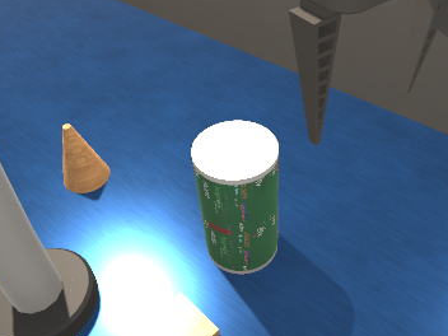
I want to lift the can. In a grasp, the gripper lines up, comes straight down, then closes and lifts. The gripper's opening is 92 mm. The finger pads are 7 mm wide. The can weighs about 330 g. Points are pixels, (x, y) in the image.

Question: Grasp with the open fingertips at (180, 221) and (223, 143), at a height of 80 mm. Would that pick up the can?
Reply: No.
